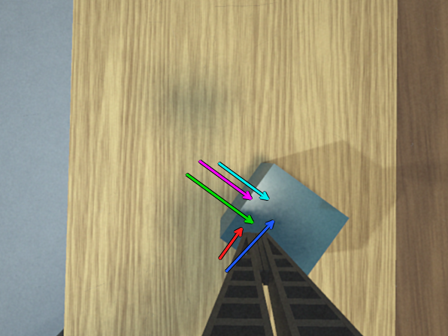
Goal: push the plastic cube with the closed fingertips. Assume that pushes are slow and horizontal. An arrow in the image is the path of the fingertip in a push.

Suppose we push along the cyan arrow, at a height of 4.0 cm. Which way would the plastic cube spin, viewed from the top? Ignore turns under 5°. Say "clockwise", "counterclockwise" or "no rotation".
clockwise
